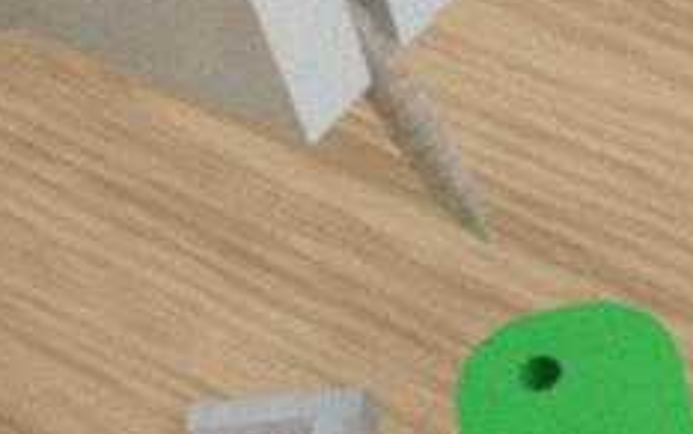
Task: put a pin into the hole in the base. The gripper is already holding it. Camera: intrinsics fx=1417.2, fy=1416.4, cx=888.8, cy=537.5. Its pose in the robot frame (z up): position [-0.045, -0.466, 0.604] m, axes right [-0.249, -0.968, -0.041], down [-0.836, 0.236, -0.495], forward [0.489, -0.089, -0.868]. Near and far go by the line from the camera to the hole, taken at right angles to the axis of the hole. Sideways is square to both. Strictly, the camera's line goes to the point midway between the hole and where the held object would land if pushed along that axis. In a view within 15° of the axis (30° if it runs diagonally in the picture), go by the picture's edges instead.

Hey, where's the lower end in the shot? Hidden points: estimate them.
(487, 242)
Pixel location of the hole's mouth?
(539, 373)
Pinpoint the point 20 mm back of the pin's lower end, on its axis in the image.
(381, 77)
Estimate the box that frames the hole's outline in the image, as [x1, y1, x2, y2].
[517, 355, 561, 391]
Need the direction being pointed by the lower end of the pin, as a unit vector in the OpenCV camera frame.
[0.25, 0.58, 0.78]
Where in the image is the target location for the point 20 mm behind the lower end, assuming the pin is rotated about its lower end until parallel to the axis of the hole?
(422, 88)
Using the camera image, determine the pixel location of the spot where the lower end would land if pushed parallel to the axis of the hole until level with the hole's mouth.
(543, 375)
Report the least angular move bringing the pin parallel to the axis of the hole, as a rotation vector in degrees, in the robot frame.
[10, -10, 0]
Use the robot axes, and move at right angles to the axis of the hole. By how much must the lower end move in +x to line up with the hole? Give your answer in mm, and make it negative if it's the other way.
0
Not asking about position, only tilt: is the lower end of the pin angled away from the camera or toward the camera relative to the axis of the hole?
Toward
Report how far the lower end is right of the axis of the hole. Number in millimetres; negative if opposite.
0
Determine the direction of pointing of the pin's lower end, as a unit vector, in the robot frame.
[-0.16, -0.18, -0.97]
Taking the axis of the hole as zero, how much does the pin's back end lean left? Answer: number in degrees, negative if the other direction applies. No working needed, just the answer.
8
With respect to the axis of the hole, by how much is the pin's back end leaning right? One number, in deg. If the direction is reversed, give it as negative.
-8
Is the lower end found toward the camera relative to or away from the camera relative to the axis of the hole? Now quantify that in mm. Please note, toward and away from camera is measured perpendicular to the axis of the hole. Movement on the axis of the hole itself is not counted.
0 mm
